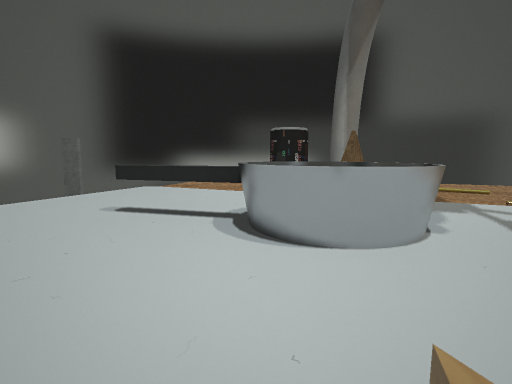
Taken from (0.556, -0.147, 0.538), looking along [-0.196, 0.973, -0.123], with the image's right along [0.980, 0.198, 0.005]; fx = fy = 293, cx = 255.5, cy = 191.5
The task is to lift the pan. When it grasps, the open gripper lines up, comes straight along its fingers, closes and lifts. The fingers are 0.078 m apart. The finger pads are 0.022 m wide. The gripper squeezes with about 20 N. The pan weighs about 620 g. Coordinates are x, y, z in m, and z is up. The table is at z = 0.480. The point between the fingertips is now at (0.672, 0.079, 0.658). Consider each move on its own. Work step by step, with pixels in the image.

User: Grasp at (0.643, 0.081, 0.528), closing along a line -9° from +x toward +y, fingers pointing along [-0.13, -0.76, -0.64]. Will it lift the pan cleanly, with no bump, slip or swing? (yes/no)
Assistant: Open fingertips: (382, 168) and (511, 171)
Their height above the table: 0.048 m
Way in: clear.
The fingers overlap it by 0.018 m from their tips.
Width at the pads: 0.006 m
Once gripped, the pads press on it about 10° from head-on.
Weight: about 620 g
Center of mass: (321, 202)
That's more twist than the pads can resist.
Answer: no

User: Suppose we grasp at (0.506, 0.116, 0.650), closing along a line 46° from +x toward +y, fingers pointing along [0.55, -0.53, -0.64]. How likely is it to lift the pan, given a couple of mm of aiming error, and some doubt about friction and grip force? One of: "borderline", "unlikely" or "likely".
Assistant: Open fingertips: (219, 10) and (294, 34)
Their height above the table: 0.170 m
Way in: clear.
Between the pads: nothing. They close 0.172 m short of it.
Answer: unlikely
